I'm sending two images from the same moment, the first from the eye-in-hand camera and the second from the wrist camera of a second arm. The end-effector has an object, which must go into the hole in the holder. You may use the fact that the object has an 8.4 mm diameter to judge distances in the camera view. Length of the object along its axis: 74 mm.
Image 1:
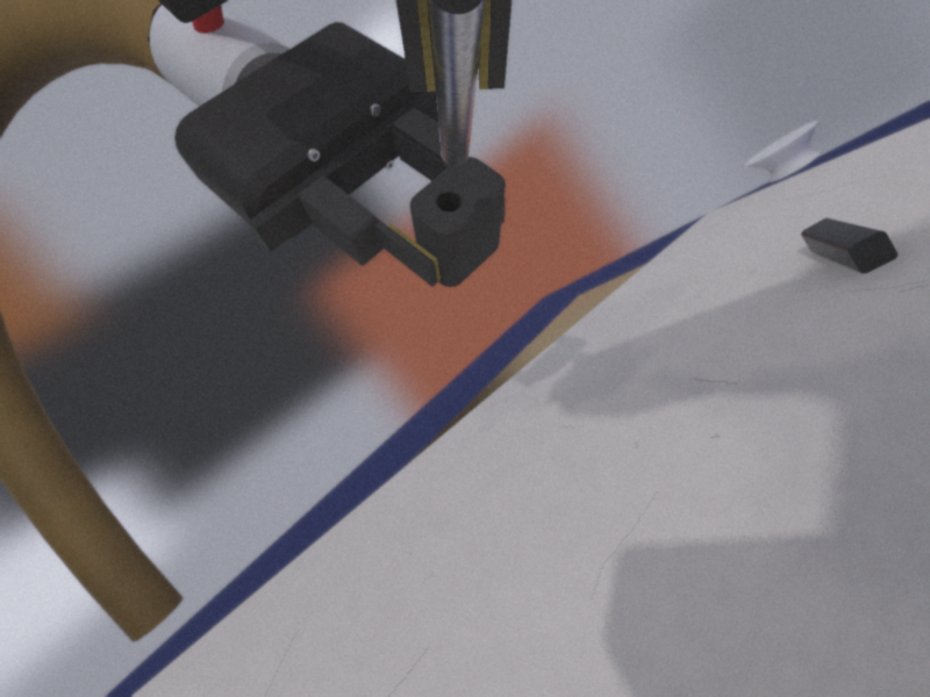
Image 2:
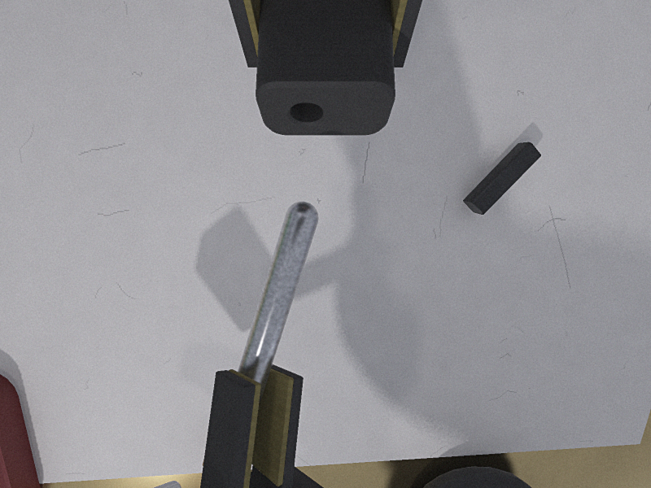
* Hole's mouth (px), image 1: [449, 200]
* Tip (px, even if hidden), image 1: [454, 156]
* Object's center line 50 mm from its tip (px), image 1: [456, 70]
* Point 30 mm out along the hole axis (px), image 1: [444, 129]
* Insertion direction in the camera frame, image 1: [0.01, 0.38, 0.92]
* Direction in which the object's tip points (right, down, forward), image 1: [-0.03, -0.08, 1.00]
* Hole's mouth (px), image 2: [306, 115]
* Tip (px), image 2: [306, 202]
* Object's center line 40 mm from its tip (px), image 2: [262, 344]
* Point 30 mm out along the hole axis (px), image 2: [305, 228]
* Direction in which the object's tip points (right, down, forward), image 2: [0.31, -0.94, -0.14]
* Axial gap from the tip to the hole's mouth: 22.2 mm
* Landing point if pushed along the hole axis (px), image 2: [307, 123]
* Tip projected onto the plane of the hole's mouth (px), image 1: [456, 205]

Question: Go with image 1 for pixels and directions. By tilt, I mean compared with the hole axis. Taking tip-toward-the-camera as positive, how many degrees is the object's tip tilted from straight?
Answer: -27 degrees

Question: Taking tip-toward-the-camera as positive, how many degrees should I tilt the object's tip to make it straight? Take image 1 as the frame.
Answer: 27 degrees

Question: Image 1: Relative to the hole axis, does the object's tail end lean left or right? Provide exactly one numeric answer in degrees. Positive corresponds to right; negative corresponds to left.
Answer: +1

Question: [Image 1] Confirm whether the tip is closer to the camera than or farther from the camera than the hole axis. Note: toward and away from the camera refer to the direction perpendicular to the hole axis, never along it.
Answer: Closer

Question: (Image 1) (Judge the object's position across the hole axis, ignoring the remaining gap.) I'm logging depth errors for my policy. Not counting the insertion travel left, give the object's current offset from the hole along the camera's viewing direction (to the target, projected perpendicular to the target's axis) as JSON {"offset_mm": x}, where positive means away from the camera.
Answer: {"offset_mm": -2.4}

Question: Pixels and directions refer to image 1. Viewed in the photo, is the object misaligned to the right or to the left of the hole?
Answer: Right

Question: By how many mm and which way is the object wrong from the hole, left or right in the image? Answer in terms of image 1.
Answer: 2.6 mm right
